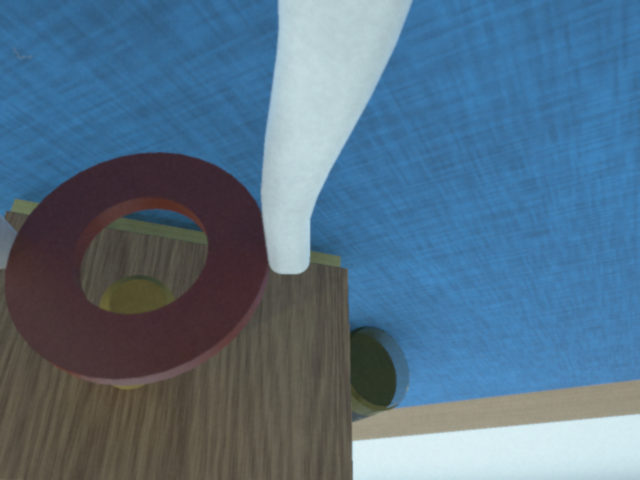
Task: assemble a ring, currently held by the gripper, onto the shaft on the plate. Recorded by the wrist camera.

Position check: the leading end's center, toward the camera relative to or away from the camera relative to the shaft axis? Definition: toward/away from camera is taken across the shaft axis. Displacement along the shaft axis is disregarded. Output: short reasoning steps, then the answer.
Leading end at (146, 262), shaft at (139, 304)
Gap along the axis ≈ 16.4 mm
Pushed straight on, it lands at (141, 294)
Its miss has a component of 9.9 px away from the camera
Scale that way ≈ 4.17 px/mm
Offset = 9.9 / 4.17 = 2.4 mm
Final answer: away
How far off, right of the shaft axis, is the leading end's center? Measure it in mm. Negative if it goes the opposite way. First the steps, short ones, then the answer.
Leading end at (146, 262), shaft at (139, 304)
Gap along the axis ≈ 16.4 mm
Pushed straight on, it lands at (141, 294)
Its miss has a component of 1.3 px right
Scale that way ≈ 4.73 px/mm
Offset = 1.3 / 4.73 = 0.3 mm
Final answer: 0.3
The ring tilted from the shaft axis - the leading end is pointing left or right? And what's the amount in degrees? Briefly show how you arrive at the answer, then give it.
Leading end at (146, 262)
10 mm back along its center line: (132, 237)
If it were straight, that would be at (150, 238)
The difference has a component of 18.4 px left
At about 5.79 px/mm, that's 18.4 / 5.79 = 3.2 mm
Its tail end leans asin(3.2 / 10) = 19° that way, so its leading end points right
Final answer: right, 19 degrees
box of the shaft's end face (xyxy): [109, 279, 167, 330]
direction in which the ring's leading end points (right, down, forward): [-0.04, 0.50, 0.87]
